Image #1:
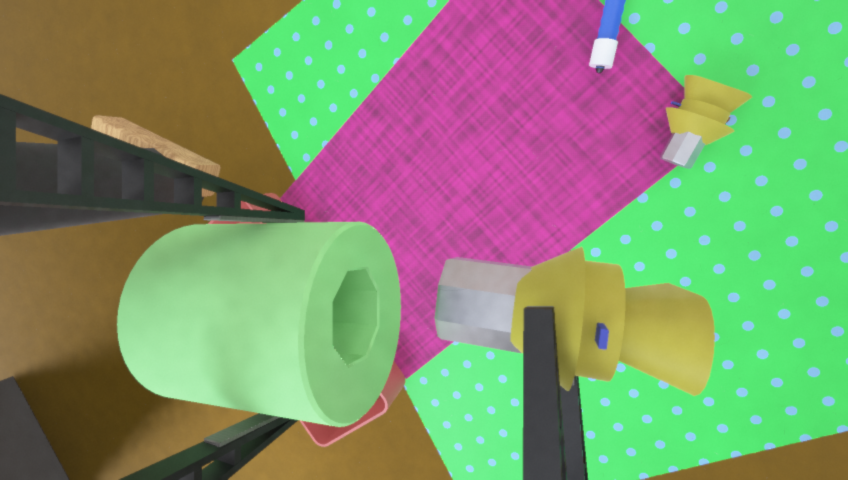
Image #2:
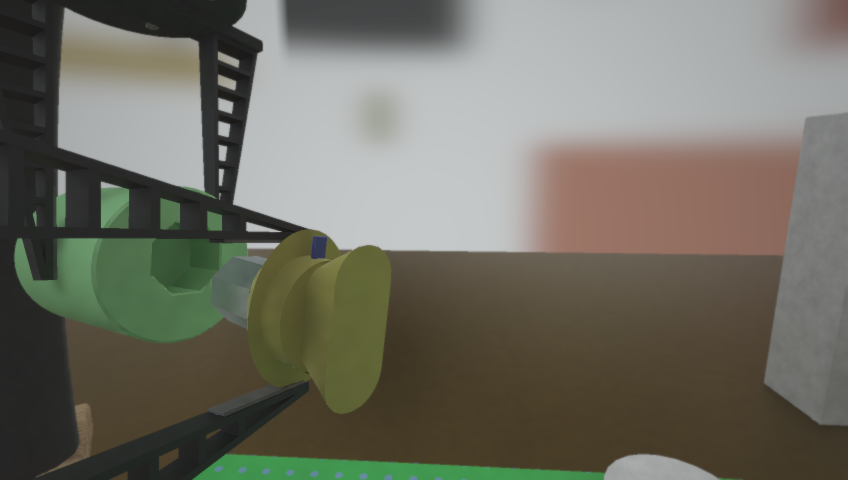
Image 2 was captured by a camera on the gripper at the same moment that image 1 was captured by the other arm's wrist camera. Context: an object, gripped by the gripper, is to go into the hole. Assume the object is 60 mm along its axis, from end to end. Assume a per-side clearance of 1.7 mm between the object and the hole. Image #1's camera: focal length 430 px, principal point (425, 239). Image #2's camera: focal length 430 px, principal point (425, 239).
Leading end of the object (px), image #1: (445, 296)
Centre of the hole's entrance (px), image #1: (358, 315)
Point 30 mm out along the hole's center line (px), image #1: (460, 322)
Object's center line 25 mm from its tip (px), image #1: (535, 309)
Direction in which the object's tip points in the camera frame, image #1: [-0.96, -0.11, 0.26]
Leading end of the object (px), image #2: (241, 286)
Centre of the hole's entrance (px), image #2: (188, 257)
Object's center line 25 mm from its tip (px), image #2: (283, 302)
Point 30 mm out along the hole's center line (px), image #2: (241, 263)
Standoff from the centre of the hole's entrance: 23.1 mm
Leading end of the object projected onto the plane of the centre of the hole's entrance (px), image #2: (201, 280)
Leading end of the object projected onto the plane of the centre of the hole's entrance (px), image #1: (372, 292)
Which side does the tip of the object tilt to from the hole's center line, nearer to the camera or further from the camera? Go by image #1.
Nearer
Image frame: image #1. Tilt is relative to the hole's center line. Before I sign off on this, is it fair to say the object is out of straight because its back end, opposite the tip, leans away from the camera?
Yes
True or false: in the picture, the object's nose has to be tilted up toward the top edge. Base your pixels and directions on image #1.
False
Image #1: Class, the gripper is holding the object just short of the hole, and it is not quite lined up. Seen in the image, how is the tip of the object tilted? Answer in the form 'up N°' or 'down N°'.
up 6°
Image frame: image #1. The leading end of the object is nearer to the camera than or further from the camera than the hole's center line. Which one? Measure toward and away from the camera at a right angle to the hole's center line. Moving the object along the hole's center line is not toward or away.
Further
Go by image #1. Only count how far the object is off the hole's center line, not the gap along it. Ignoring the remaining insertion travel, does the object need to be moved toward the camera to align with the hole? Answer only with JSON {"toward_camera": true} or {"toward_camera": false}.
{"toward_camera": true}
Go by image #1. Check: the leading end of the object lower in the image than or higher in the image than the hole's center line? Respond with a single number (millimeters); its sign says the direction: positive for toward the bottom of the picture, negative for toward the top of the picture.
-6.8
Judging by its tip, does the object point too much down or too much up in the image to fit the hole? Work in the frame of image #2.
up
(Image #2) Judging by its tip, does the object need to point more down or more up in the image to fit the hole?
down
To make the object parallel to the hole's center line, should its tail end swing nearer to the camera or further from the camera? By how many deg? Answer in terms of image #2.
6 deg further
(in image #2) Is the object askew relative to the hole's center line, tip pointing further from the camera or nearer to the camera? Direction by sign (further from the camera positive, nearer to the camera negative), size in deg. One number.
6
